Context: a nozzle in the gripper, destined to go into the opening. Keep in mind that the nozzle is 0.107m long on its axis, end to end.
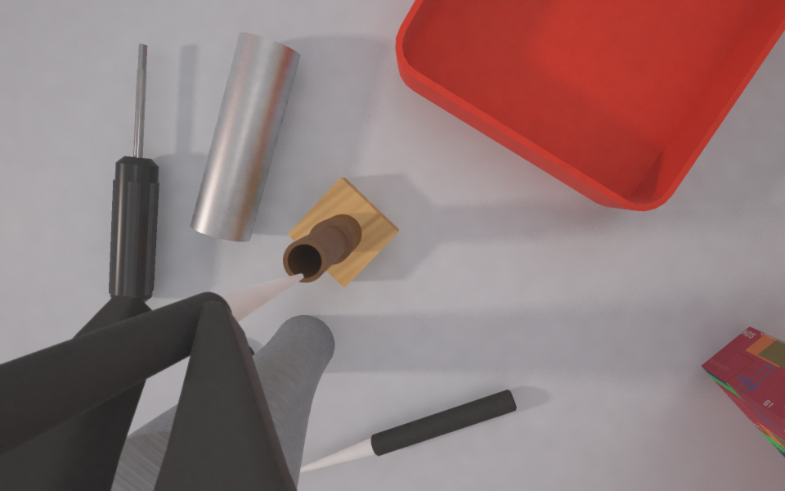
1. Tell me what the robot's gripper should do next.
Swing the nozzle's back end 11° right, pivoting on its tip. Move the nozzle 3.8 mm up in the image. Then guide it straight in.
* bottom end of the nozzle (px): (301, 276)
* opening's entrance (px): (304, 261)
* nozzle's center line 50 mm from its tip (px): (183, 328)
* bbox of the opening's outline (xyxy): [287, 244, 321, 278]
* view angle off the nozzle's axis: 26°
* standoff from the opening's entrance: 1.9 mm
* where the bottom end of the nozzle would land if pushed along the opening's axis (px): (302, 275)
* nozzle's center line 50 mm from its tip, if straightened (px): (236, 330)
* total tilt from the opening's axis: 11°
